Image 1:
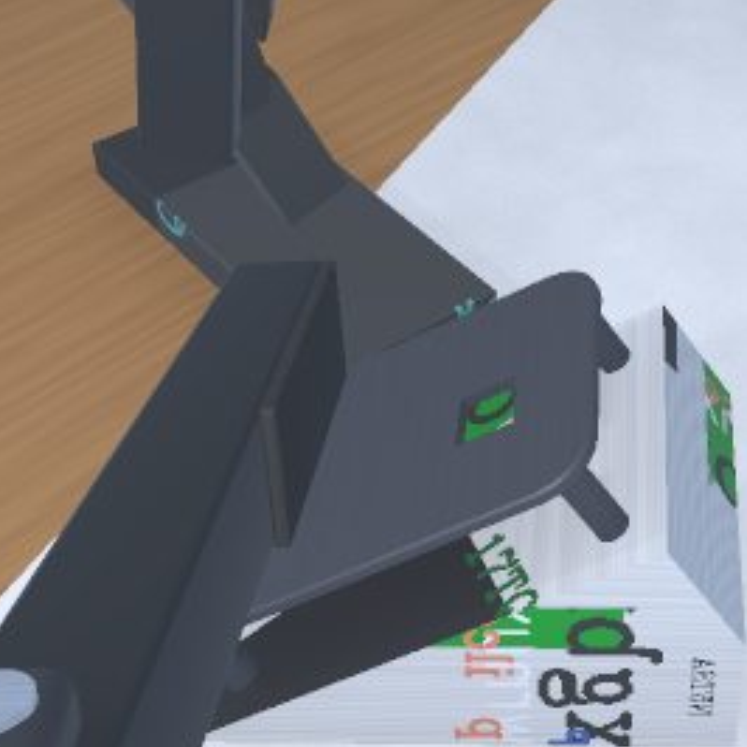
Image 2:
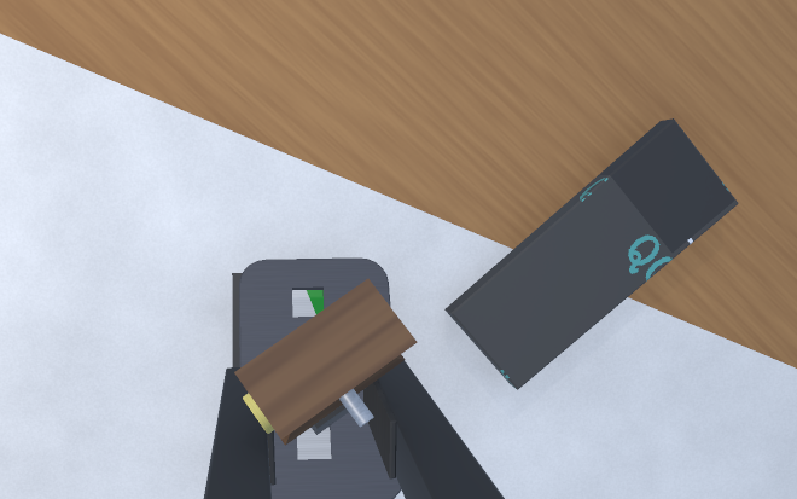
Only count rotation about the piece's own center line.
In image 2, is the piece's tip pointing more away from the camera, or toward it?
away
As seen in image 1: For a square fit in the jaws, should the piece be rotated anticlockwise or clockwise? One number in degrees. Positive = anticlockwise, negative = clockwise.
-32
